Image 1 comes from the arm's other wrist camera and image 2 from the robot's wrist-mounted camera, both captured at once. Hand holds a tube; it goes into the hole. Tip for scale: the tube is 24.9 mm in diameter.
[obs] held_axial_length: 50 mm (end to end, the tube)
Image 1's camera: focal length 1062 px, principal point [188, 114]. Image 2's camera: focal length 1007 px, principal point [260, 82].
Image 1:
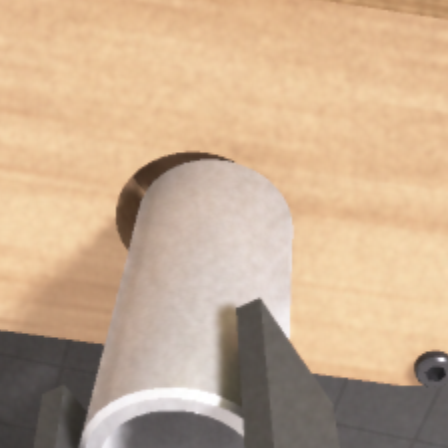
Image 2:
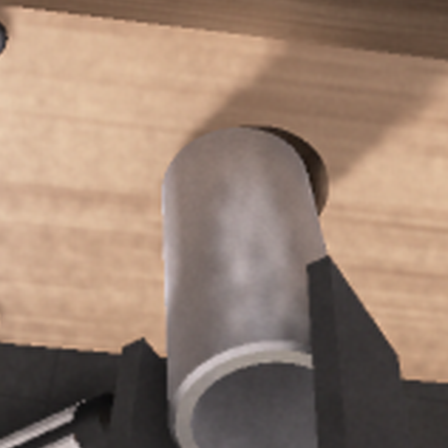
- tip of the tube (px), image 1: [214, 226]
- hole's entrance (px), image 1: [193, 219]
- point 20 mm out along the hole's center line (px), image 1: [190, 299]
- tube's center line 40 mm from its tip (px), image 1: [189, 408]
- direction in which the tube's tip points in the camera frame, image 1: [0.10, -0.49, 0.87]
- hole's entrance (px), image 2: [255, 188]
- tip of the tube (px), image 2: [235, 190]
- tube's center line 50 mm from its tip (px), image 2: [267, 418]
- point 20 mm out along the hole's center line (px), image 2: [258, 264]
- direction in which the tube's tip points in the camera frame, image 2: [-0.10, -0.48, 0.87]
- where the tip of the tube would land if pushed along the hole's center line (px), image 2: [235, 186]
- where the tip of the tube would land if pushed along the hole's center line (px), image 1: [214, 222]

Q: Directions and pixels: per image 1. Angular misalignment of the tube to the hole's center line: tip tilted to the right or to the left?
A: right

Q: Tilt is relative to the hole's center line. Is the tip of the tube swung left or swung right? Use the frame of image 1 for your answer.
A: It's swung right.
